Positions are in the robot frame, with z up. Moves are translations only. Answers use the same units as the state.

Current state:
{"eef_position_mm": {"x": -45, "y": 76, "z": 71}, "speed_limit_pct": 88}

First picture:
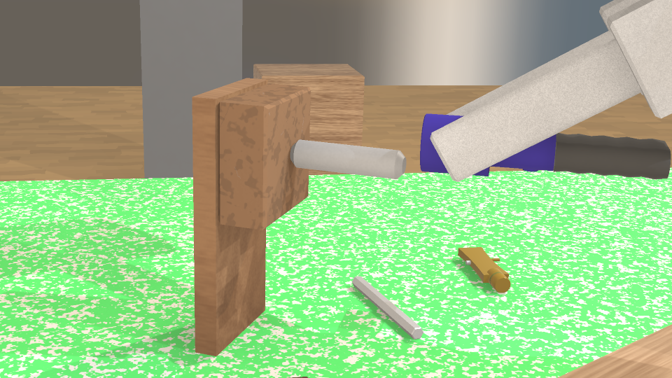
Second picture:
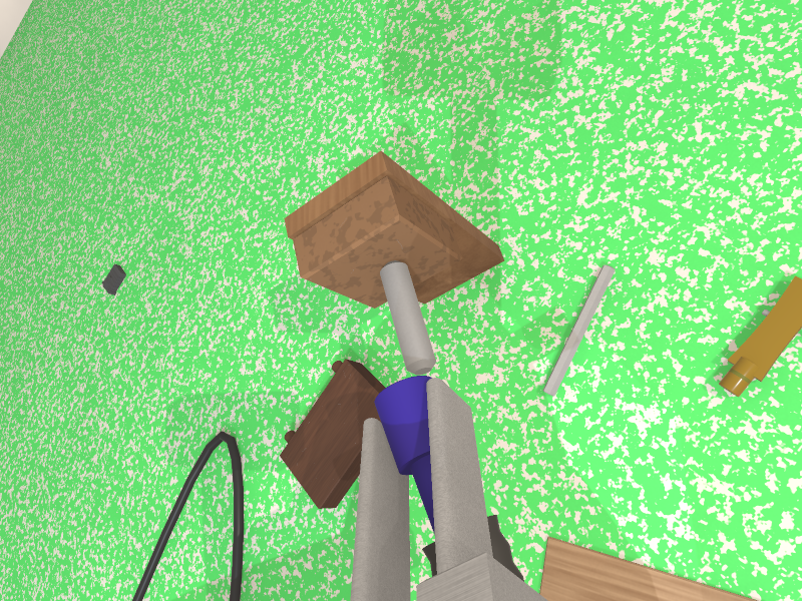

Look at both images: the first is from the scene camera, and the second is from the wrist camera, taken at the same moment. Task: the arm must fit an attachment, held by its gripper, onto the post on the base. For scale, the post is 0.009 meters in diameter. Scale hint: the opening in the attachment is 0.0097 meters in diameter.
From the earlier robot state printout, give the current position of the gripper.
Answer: {"x": -45, "y": 76, "z": 71}
